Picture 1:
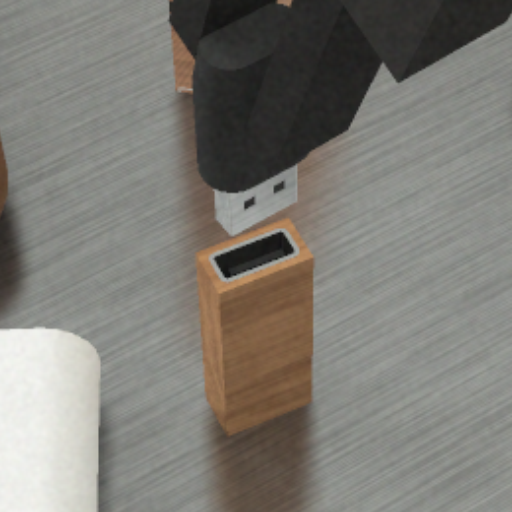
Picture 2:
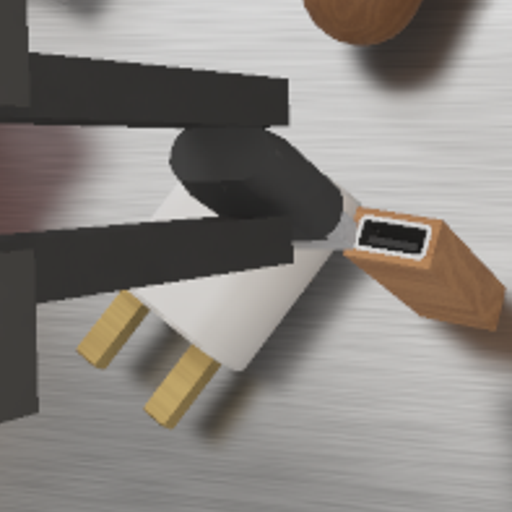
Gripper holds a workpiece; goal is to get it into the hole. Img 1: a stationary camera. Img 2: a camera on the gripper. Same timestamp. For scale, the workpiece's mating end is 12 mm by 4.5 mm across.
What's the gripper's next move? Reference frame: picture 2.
Twist the workpiece 9° clockwise, as seen from its tail end. Shift the workpiece 4.3 mm right and 6.3 mm up in the image. Then slide it straight in.
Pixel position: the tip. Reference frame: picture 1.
[256, 210]
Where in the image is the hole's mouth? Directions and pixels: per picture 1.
[254, 255]
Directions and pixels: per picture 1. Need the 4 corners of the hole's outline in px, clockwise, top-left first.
[212, 257], [282, 231], [295, 252], [225, 279]
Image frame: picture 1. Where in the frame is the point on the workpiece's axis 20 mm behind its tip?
[254, 119]
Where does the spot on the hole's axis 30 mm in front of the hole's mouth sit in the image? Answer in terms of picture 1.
[250, 129]
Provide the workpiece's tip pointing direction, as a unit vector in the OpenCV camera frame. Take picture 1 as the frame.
[0.04, 0.63, 0.78]
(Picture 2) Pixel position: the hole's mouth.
[392, 237]
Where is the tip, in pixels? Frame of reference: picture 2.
[322, 236]
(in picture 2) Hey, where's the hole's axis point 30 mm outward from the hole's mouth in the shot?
[326, 176]
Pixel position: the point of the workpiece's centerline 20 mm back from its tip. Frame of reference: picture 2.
[269, 193]
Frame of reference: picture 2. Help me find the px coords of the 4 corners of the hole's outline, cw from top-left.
[365, 219], [428, 229], [421, 255], [357, 245]
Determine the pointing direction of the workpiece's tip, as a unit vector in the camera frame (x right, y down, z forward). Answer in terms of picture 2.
[0.26, 0.37, 0.89]
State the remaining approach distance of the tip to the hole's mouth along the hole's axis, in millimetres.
20.5 mm
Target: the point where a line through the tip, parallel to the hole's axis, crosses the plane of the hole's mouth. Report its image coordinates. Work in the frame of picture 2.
[368, 273]
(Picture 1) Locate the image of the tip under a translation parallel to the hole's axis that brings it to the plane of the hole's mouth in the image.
[258, 292]
